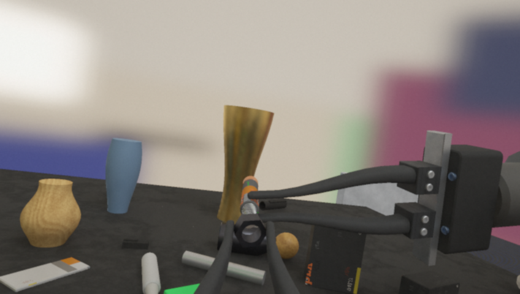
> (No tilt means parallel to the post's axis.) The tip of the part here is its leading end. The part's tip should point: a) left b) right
b
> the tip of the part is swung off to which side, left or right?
left
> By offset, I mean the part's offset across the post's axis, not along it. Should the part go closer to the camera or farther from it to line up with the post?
Farther
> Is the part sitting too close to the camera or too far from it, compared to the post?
Too close
